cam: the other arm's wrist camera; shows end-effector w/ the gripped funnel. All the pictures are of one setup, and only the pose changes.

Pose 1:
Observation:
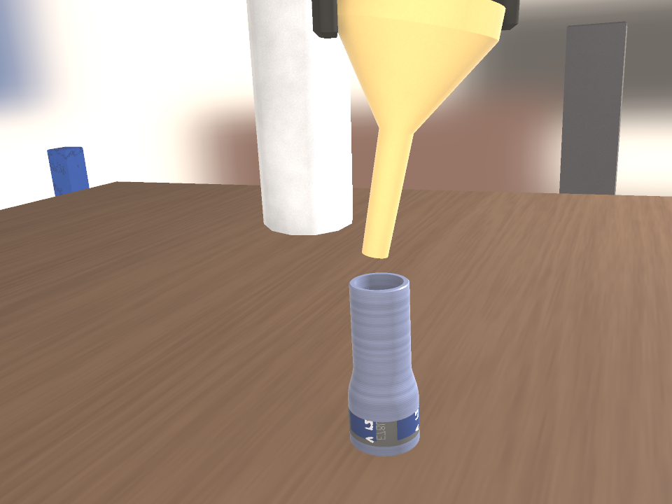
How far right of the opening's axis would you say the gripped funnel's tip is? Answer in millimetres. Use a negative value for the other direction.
-1
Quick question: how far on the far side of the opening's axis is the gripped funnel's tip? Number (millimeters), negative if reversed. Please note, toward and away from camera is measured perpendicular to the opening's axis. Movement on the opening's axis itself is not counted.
6
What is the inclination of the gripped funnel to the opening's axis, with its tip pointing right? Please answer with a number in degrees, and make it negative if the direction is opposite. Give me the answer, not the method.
-12
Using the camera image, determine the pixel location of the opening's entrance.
(379, 281)

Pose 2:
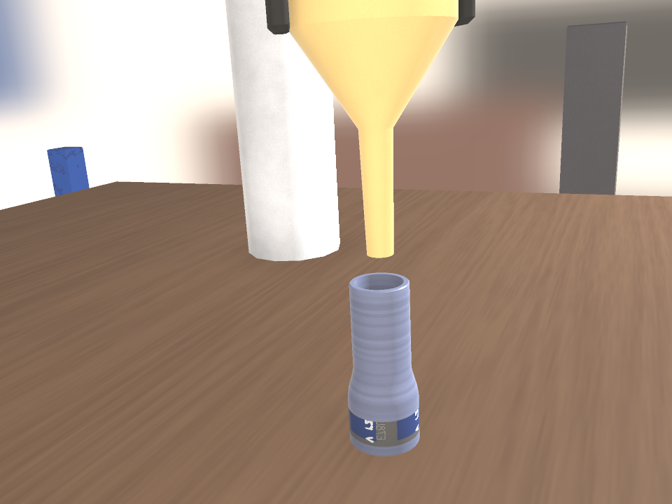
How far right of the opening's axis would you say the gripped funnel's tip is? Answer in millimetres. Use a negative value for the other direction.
1
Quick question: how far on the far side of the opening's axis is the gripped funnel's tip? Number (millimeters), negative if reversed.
4
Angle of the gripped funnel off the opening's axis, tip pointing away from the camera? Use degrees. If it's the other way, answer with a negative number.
0
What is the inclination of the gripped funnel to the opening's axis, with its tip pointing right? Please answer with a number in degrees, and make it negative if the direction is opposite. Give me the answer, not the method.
0
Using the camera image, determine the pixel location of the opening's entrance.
(379, 281)
